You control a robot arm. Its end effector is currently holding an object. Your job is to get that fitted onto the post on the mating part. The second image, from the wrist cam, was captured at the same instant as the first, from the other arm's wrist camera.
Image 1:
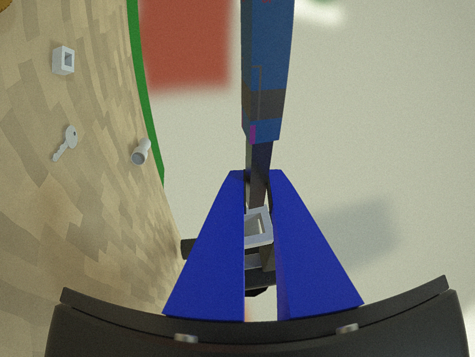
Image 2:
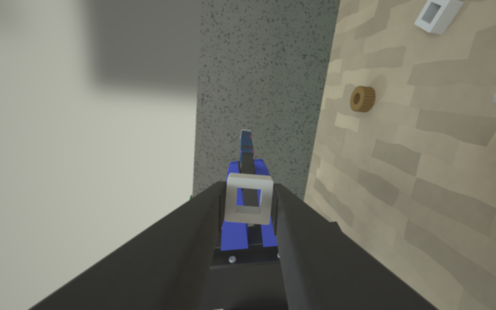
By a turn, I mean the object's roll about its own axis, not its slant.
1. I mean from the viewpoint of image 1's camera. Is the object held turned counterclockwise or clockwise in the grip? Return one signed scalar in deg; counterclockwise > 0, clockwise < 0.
2
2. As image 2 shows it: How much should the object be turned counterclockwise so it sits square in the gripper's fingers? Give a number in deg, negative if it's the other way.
2
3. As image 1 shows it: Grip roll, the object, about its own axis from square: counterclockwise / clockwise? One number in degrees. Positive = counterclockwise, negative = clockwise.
2
